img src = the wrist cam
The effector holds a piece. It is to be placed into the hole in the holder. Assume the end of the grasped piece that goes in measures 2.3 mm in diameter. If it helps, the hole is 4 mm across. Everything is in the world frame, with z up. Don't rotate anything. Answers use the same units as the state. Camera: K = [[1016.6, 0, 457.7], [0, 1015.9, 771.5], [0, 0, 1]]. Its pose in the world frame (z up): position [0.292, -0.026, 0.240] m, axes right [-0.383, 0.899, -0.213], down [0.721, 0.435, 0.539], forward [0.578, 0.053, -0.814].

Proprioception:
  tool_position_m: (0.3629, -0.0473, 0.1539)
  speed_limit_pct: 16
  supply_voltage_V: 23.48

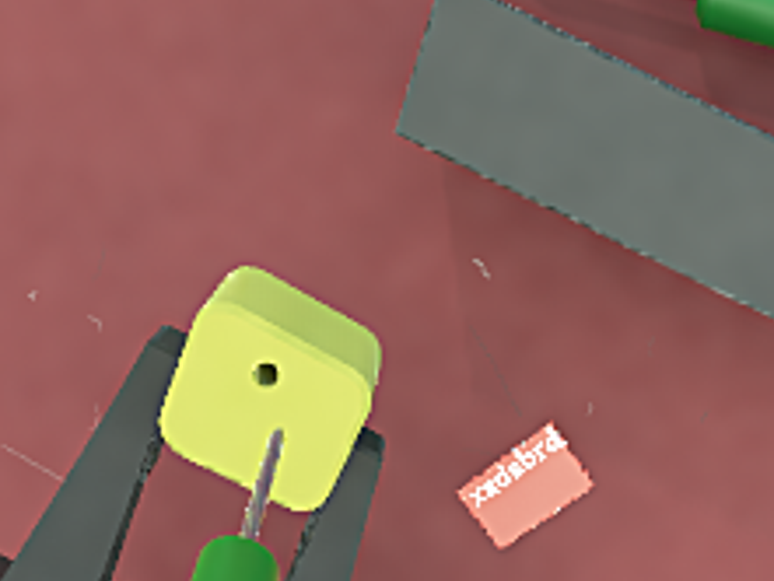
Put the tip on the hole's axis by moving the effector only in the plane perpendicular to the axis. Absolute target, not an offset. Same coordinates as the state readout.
(0.3647, -0.0526, 0.1551)
